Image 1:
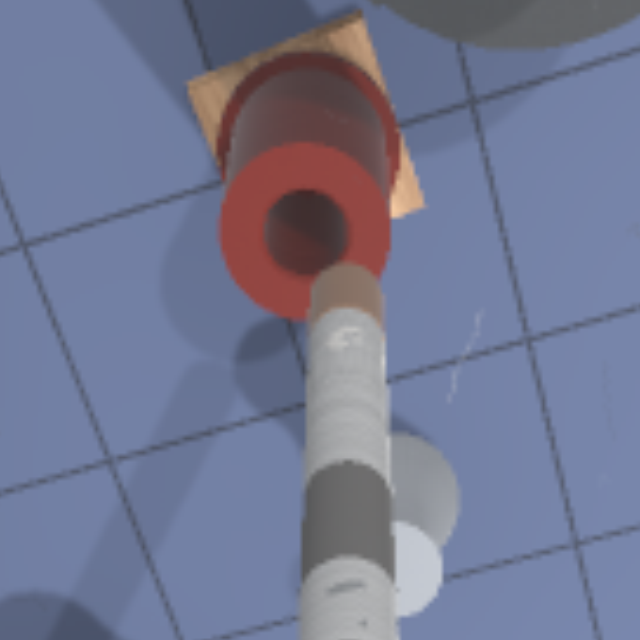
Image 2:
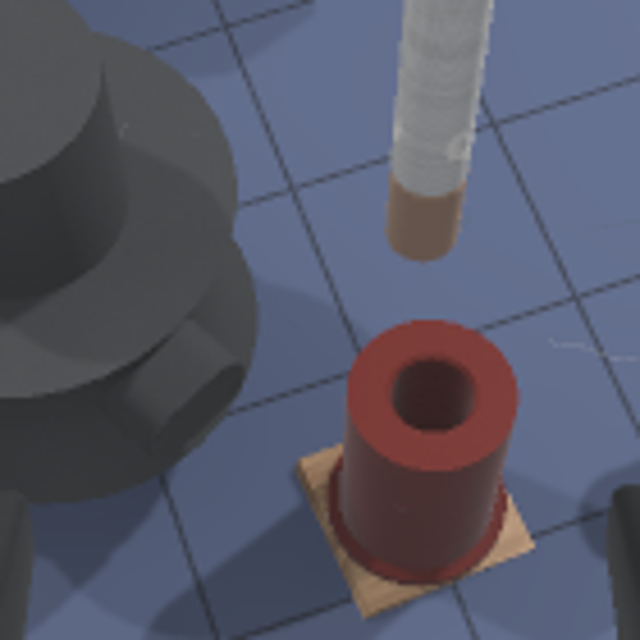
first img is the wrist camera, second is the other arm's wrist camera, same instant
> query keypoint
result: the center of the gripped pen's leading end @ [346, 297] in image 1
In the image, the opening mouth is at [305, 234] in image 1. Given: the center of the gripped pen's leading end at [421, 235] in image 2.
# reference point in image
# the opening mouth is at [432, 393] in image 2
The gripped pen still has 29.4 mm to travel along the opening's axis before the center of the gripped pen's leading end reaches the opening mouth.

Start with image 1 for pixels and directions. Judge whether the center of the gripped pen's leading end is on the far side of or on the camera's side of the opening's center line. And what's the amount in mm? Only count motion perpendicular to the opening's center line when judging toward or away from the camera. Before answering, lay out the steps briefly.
Image 1: leading end at [346, 297], opening at [305, 234]
Image 2: leading end at [421, 235], opening at [432, 393]
Let g be the gap along the axis, d the offset away from image 1's camera, and s the offset to the right in image 1
s ≈ 5.3 mm
In image 1 it looks 6.4 mm out along the axis: 0.33 g + 0.94 d - 0.03 s = 6.4
In image 2 it looks 18.3 mm out along the axis: 0.48 g + 0.14 d + 0.86 s = 18.3
Solving: g = 29.6 mm, d = -3.4 mm
Answer: 3.4 mm to the camera's side
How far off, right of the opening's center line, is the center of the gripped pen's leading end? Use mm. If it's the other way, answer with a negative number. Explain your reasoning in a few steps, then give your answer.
Leading end at [346, 297], opening at [305, 234]
Gap along the axis ≈ 29.4 mm
Pushed straight in, it lands at [346, 209]
Its miss has a component of 40.5 px right
Scale that way ≈ 7.64 px/mm
Offset = 40.5 / 7.64 = 5.3 mm
Answer: 5.3
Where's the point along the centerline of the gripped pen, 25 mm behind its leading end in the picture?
[346, 387]
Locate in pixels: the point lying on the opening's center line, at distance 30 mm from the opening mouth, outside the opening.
[300, 325]
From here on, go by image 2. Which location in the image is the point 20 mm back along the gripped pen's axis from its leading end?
[433, 132]
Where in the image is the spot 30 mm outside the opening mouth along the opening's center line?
[451, 271]
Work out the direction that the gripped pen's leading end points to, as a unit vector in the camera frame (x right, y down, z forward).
[-0.03, 0.44, 0.90]
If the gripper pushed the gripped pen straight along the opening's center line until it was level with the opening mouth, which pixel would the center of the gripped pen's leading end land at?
[406, 358]
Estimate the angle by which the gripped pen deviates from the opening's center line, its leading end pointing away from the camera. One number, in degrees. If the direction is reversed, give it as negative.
0
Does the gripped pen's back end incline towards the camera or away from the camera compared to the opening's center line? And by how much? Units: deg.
0°
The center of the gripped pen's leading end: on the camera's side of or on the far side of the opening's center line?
far side
